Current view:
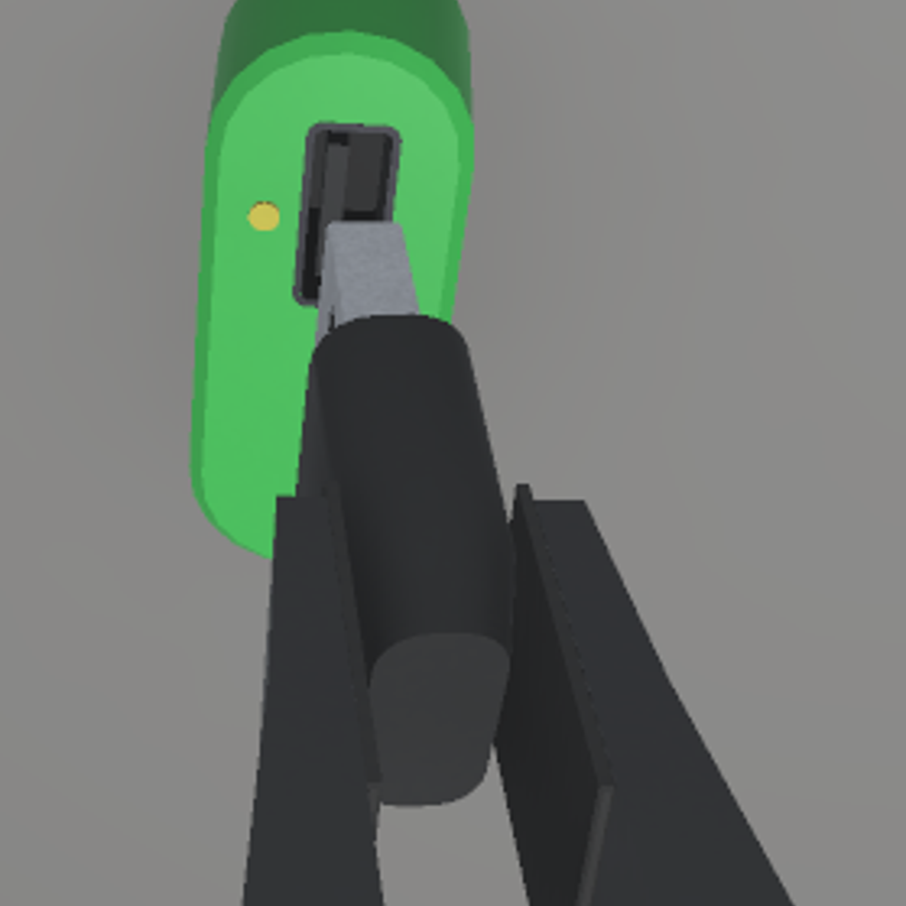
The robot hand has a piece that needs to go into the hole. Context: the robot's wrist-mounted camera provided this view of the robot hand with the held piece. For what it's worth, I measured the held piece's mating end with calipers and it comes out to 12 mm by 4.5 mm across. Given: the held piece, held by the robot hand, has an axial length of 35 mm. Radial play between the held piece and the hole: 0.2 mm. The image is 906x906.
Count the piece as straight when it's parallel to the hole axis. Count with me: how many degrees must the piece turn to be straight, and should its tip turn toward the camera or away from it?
5.5 degrees, away from the camera.
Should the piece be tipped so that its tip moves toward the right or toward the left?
Its tip should move toward the right.
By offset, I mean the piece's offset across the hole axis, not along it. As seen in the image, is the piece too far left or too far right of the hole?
Too far right
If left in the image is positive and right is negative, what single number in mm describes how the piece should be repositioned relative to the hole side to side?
+0.7 mm
